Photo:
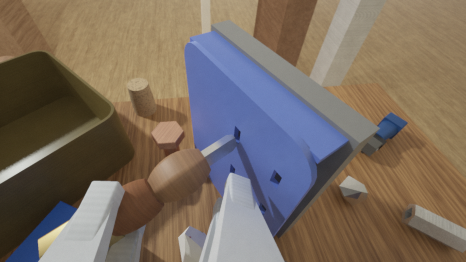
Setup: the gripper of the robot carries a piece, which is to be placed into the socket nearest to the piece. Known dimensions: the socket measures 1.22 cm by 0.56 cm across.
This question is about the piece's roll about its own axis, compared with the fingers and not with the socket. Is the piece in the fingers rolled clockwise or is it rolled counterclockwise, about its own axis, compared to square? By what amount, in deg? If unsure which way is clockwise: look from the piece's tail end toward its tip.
0 degrees
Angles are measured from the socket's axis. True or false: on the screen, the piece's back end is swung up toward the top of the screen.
False
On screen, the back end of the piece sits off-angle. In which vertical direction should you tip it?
Up
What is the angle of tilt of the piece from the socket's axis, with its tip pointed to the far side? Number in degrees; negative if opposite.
-10
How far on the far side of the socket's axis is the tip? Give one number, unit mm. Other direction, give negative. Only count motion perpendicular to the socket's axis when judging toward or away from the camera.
3.3
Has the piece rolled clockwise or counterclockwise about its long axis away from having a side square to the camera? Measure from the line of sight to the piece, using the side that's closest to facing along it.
counterclockwise
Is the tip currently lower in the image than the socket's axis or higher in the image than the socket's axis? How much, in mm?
lower, 1.8 mm
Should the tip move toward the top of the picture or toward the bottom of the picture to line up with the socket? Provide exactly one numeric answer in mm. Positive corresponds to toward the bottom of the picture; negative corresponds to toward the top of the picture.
-1.8
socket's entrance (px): [236, 135]
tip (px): [234, 139]
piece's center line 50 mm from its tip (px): [160, 188]
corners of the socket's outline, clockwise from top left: [235, 125], [240, 131], [238, 144], [233, 138]
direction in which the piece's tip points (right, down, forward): [0.82, -0.52, 0.24]
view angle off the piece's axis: 76 degrees
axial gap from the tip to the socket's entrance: 1.3 mm
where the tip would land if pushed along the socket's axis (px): [236, 139]
